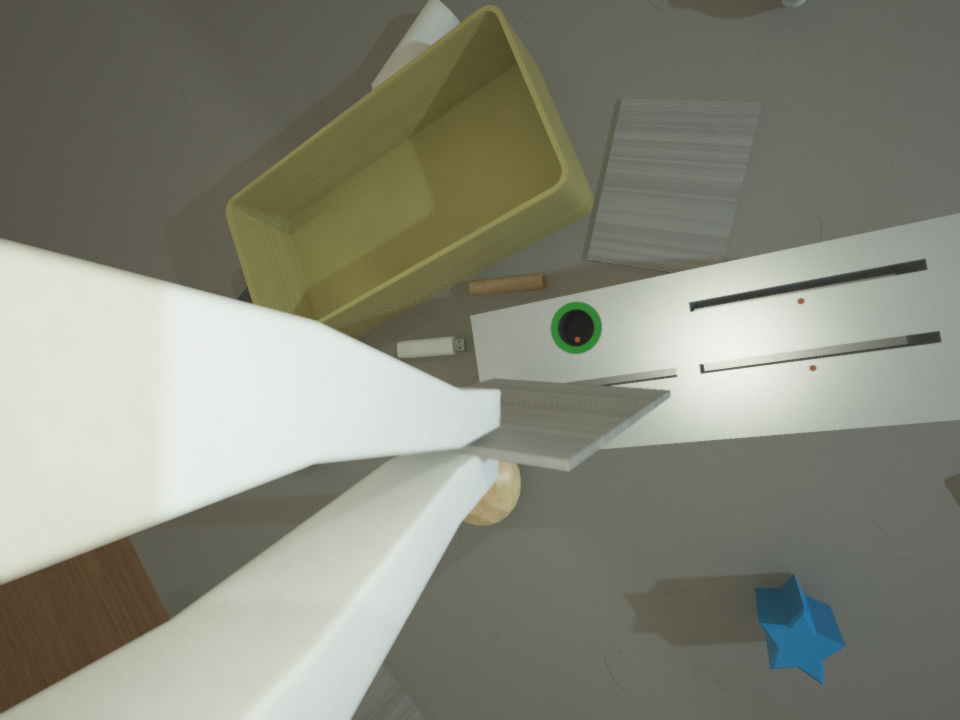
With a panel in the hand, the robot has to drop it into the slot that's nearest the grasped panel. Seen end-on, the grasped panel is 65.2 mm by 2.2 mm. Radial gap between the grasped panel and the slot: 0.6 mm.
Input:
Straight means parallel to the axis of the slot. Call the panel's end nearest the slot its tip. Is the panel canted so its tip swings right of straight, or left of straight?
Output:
Right

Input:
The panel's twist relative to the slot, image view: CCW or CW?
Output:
CW

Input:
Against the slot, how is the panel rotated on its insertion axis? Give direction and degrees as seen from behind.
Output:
Clockwise 11°

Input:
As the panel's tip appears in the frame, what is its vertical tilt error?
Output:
Tip tilted up

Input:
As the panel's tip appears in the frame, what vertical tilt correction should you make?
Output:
Tip tilted down
